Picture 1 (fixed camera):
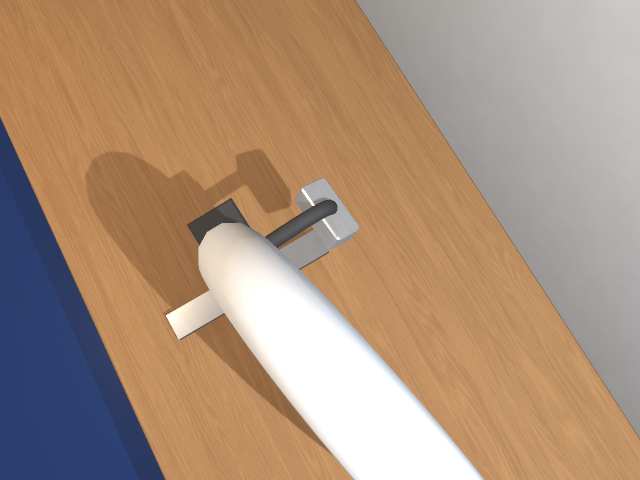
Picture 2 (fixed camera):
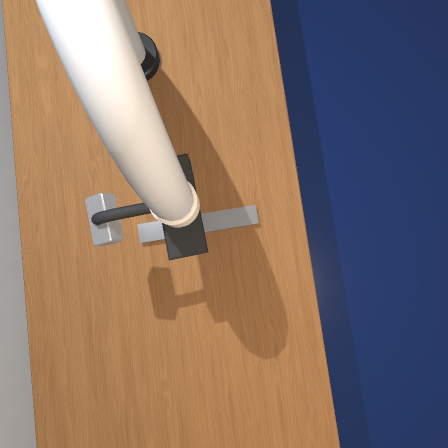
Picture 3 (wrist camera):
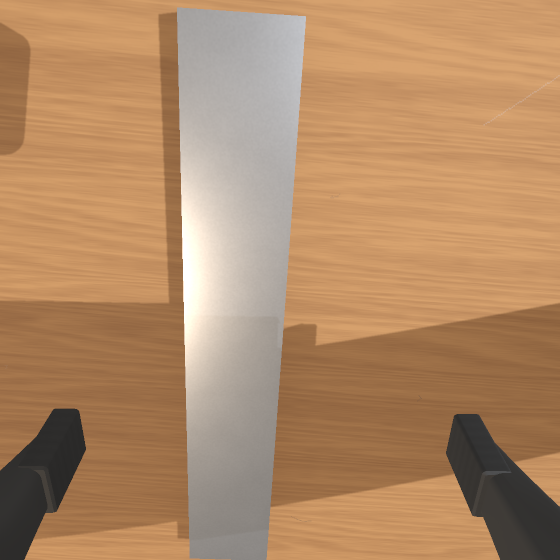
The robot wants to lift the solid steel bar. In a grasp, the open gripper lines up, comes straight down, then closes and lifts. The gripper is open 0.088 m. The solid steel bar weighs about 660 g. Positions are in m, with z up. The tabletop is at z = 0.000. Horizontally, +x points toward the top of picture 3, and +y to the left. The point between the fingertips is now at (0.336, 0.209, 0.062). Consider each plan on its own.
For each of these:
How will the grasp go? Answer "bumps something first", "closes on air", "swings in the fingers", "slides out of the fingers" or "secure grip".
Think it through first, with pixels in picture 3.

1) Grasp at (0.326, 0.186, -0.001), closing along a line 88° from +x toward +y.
Open fingertips: (210, 329) and (451, 335)
Their height above the table: -0.001 m
Way in: a finger hits the solid steel bar at (190, 362).
Answer: bumps something first

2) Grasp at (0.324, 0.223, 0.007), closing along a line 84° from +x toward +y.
Open fingertips: (103, 339) and (354, 359)
Their height above the table: 0.007 m
Way in: clear.
The fingers overlap it by 0.006 m from their tips.
Width at the pads: 0.032 m
Once gripped, the pads press on it head-on.
Weight: about 660 g
Center of mass: (234, 345), 0.002 m horizontally from the middle of where it's gripped
The pads can hold that.
Answer: secure grip

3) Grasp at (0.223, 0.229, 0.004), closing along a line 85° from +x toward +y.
Open fingertips: (126, 534) and (326, 545)
Their height above the table: 0.004 m
Way in: clear.
The fingers overlap it by 0.008 m from their tips.
Width at the pads: 0.032 m
Once gripped, the pads press on it head-on.
Weight: about 660 g
Center of mass: (234, 345), 0.101 m horizontally from the middle of where it's gripped
That's more twist than the pads can resist.
Answer: swings in the fingers
